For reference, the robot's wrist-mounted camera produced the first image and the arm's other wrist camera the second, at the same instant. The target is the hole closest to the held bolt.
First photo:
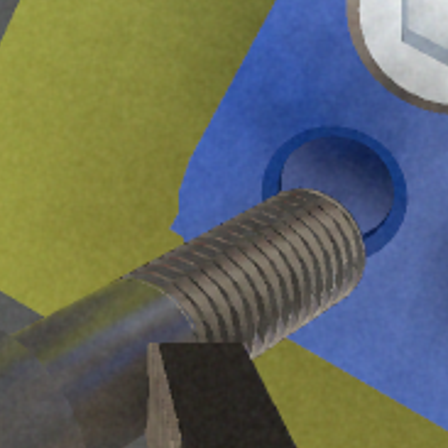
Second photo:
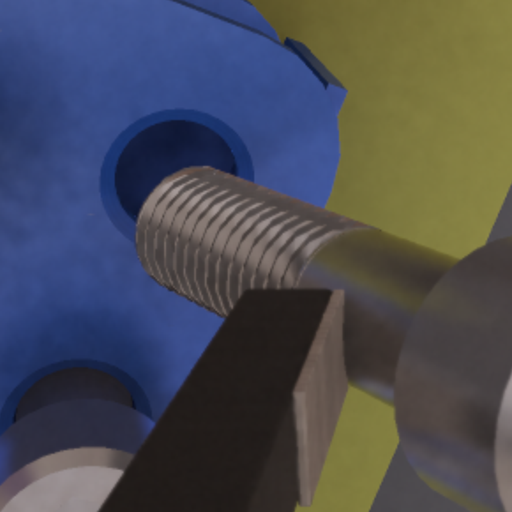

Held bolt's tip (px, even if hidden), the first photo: x=312, y=244
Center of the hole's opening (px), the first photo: x=333, y=195
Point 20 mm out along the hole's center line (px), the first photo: x=313, y=241
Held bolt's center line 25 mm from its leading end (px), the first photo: x=204, y=309
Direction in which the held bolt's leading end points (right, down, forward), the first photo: [0.65, -0.27, 0.72]
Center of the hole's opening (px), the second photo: x=178, y=182
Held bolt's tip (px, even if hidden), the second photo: x=192, y=228
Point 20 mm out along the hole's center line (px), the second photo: x=192, y=224
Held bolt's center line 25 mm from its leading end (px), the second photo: x=297, y=275
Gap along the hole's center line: 21.5 mm
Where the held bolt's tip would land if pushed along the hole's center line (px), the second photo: x=177, y=182
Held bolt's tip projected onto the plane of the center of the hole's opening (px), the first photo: x=334, y=195
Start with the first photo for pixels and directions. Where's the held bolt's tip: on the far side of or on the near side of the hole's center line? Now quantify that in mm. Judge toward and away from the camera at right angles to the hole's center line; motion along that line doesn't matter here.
0.1 mm to the near side
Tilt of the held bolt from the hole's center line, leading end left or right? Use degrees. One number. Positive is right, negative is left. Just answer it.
19
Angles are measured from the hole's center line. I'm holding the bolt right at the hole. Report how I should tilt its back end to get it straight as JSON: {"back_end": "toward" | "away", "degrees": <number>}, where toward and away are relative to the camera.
{"back_end": "toward", "degrees": 9}
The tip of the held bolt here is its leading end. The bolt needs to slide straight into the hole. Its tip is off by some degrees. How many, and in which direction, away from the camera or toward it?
9 degrees, toward the camera.
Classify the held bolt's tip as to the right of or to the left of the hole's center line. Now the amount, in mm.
0.1 mm right
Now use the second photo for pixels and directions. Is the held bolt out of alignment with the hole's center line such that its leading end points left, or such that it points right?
Left
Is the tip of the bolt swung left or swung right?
It's swung left.
